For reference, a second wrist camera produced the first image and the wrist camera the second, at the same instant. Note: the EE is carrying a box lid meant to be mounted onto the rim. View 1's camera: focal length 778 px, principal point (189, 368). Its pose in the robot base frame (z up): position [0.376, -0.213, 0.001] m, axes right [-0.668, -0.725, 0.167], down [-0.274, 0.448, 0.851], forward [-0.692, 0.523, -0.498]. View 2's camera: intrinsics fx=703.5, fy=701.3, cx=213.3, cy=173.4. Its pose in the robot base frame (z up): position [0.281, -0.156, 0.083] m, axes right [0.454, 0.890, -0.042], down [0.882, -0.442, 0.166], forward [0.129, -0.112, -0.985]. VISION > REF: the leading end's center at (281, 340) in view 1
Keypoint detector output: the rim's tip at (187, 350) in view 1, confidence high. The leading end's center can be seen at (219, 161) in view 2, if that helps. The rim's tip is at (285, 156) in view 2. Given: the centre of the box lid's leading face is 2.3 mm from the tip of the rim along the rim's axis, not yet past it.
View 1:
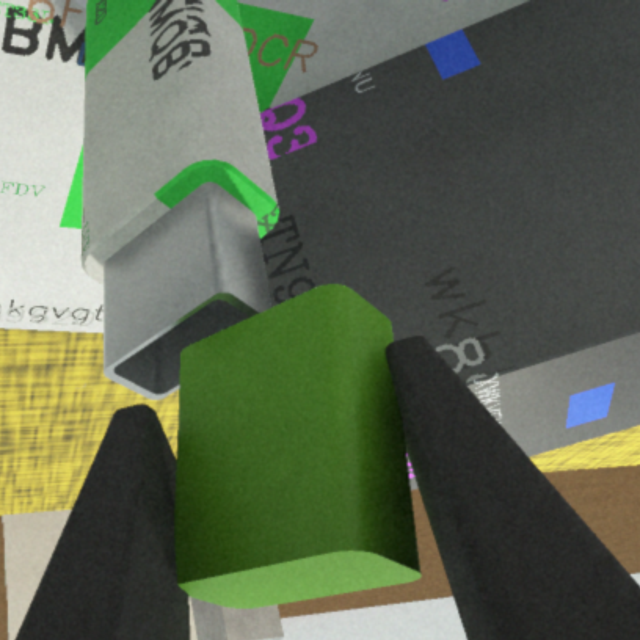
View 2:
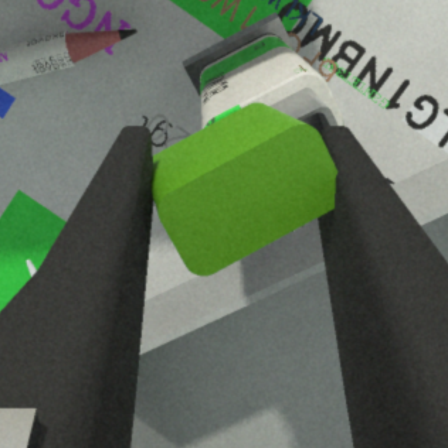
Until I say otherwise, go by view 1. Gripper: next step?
Swing the box lid's rear end 6° right and 6° to the near side, pivoting on its leading end. Move the box lid 12.9 mm left and 2.5 mm to the far side. Then push it straight on.
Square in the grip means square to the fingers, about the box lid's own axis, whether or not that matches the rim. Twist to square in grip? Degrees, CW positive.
+27°
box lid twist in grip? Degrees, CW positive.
-27°
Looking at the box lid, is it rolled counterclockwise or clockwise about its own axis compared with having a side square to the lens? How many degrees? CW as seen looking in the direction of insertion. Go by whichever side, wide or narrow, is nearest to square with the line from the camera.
36° counterclockwise
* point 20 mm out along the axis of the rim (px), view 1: (197, 478)
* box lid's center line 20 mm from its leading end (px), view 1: (286, 481)
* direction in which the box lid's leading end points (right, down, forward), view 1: [0.03, -0.87, 0.49]
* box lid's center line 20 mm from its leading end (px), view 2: (237, 183)
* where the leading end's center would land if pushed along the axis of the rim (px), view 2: (218, 158)
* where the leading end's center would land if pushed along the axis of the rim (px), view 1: (279, 327)
